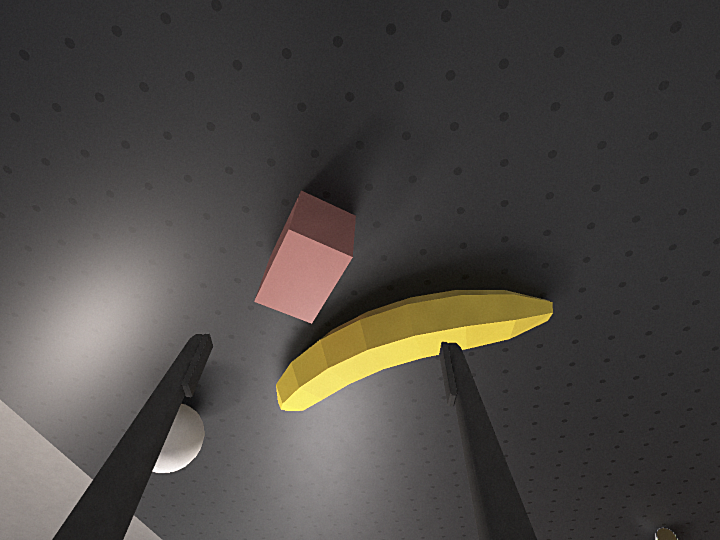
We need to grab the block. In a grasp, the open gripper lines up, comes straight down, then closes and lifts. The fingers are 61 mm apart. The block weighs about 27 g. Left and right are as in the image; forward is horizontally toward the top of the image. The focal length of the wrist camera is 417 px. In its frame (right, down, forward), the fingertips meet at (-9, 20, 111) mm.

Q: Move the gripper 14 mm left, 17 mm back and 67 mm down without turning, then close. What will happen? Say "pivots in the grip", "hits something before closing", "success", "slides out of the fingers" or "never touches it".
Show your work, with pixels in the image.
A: Open fingertips: (238, 250) and (382, 255)
Their height above the table: 12 mm
Way in: clear.
The fingers overlap it by 19 mm from their tips.
Width at the pads: 29 mm
Once gripped, the pads press on it about 25° from head-on.
Weight: about 27 g
Center of mass: (306, 257), 0 mm horizontally from the middle of where it's gripped
The pads can hold that.
Answer: success

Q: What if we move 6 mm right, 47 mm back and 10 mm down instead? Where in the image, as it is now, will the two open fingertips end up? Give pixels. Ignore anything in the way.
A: (266, 411) and (438, 418)

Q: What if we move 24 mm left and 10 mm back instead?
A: (137, 362) and (352, 369)

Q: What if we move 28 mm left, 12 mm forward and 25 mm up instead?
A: (28, 383) and (325, 393)
